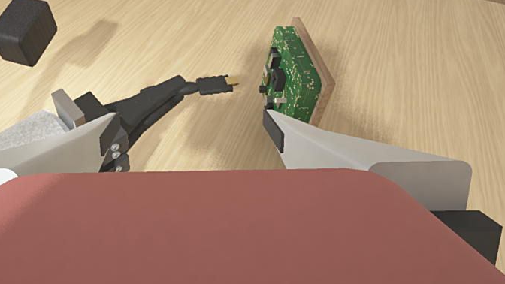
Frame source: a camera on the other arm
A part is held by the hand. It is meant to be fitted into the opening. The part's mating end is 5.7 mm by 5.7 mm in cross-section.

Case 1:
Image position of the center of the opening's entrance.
(273, 79)
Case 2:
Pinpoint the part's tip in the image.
(237, 82)
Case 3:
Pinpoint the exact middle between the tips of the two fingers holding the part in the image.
(182, 86)
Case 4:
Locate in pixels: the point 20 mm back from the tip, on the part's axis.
(208, 85)
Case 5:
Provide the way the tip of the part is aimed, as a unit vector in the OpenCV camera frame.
[0.95, -0.12, 0.27]
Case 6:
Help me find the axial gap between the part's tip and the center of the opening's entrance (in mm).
27
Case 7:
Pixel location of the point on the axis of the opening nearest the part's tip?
(235, 79)
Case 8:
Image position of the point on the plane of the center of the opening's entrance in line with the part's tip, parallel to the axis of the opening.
(276, 82)
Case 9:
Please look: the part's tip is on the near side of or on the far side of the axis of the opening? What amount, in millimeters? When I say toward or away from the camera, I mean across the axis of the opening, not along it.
6 mm to the near side
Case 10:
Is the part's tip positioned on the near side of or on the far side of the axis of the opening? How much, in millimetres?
6 mm to the near side
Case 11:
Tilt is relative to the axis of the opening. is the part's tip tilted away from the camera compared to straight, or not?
yes
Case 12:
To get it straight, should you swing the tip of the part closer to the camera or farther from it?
closer
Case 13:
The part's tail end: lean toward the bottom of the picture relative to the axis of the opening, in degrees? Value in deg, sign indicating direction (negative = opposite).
7.1
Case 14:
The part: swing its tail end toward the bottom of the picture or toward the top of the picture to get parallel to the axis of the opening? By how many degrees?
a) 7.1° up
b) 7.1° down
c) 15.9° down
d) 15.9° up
a
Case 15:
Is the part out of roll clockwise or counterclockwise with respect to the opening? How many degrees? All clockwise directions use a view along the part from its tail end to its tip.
Hard to tell from this view: somewhere between 29.0° clockwise and 25.0° counterclockwise. A closer look or another angle would help.
